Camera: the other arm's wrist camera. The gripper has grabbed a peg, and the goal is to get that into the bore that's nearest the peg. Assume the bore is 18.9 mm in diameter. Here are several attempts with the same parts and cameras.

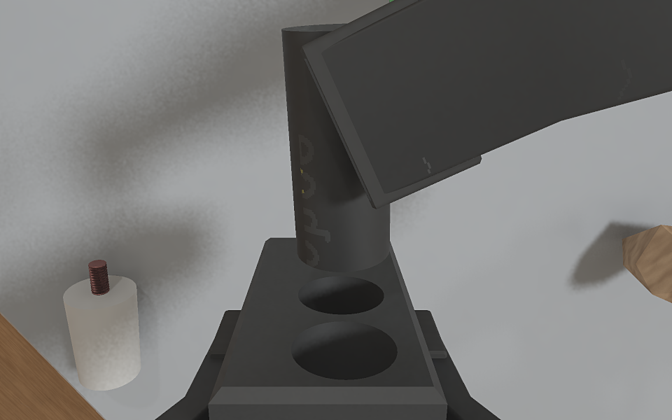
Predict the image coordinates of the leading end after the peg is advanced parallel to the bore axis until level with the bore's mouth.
(342, 307)

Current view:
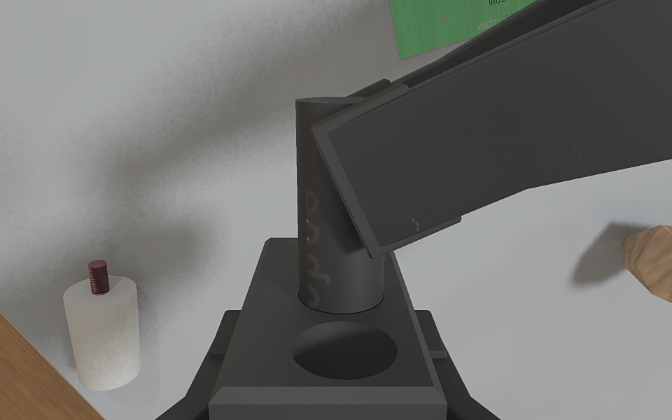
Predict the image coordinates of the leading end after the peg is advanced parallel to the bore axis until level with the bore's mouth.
(341, 293)
